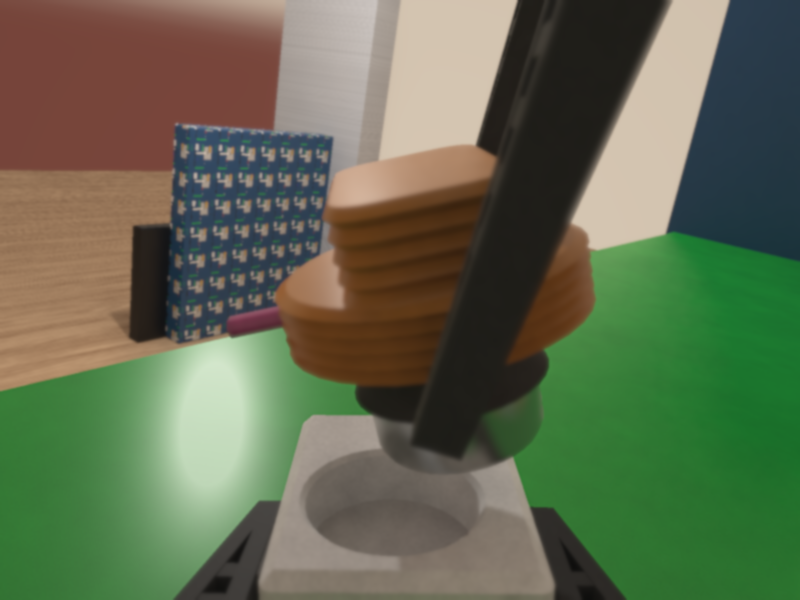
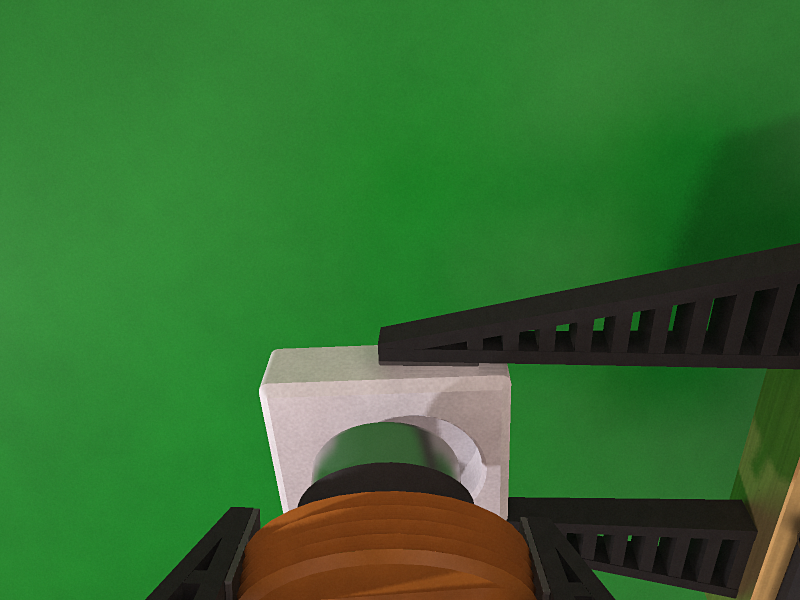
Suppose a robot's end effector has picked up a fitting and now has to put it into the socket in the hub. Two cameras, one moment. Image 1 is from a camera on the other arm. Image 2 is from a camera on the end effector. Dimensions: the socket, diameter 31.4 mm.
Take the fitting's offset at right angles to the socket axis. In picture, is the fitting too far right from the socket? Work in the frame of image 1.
Yes
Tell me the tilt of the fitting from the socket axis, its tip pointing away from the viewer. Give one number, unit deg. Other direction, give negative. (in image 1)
2.7
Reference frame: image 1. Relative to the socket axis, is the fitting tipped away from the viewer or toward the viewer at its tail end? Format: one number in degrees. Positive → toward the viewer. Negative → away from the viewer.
2.7
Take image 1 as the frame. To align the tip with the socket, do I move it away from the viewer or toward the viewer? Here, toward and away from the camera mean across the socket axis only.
Toward
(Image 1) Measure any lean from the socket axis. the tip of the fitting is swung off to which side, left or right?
right
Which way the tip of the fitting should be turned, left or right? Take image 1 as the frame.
It should be turned to the left.
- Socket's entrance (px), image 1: [392, 495]
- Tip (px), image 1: [460, 427]
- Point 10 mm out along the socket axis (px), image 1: [393, 445]
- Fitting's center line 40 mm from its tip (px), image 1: [419, 216]
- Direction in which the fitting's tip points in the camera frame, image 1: [0.20, 0.93, 0.32]
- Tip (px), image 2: [385, 465]
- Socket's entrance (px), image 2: [414, 471]
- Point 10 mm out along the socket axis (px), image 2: [414, 504]
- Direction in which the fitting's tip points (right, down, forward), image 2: [-0.02, -0.66, 0.75]
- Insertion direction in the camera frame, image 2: [0.02, -0.49, 0.87]
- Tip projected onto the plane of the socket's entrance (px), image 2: [387, 430]
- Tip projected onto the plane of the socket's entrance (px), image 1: [458, 479]
